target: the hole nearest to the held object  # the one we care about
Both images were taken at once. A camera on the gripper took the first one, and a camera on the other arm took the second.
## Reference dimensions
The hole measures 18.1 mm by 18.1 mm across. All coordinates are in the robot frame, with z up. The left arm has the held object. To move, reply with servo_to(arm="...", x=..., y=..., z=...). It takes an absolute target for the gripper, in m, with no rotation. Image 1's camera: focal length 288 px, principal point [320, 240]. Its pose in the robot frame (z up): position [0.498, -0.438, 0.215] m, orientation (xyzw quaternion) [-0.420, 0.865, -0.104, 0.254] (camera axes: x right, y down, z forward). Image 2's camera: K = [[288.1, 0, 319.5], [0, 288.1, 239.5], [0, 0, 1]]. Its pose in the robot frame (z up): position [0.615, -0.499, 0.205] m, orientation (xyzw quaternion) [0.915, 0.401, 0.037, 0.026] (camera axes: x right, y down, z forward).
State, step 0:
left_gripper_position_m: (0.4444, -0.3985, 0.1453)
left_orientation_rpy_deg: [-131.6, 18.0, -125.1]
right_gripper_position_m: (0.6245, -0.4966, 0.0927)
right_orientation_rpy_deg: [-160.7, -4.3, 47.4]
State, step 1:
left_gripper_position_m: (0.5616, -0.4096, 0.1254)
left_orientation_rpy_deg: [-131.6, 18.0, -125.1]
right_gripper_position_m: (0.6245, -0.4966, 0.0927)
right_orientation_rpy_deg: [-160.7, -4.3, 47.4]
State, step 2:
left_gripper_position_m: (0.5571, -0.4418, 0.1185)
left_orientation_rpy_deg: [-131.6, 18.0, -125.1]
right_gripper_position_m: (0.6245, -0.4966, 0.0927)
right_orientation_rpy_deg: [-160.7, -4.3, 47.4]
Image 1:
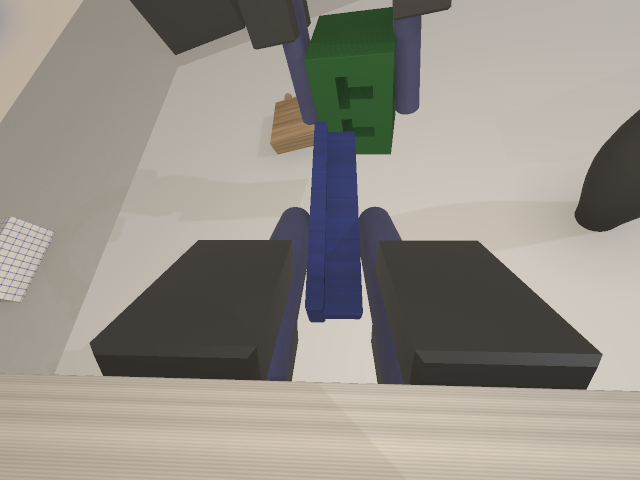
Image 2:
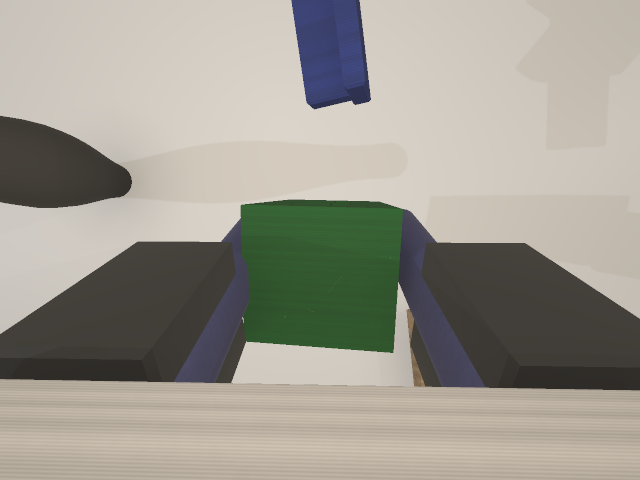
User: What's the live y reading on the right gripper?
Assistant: -0.4966 m
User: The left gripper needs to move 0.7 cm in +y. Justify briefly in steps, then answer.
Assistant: Now at (0.5571, -0.4418, 0.1185)
Move by (0.0000, 0.0070, 0.0000)
x: 0.5571 + 0.0000 = 0.5571
y: -0.4418 + 0.0070 = -0.4348
z: 0.1185 + 0.0000 = 0.1185
So: servo_to(arm="left", x=0.5571, y=-0.4348, z=0.1185)
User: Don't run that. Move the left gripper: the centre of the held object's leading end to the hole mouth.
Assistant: servo_to(arm="left", x=0.5755, y=-0.4660, z=0.1148)
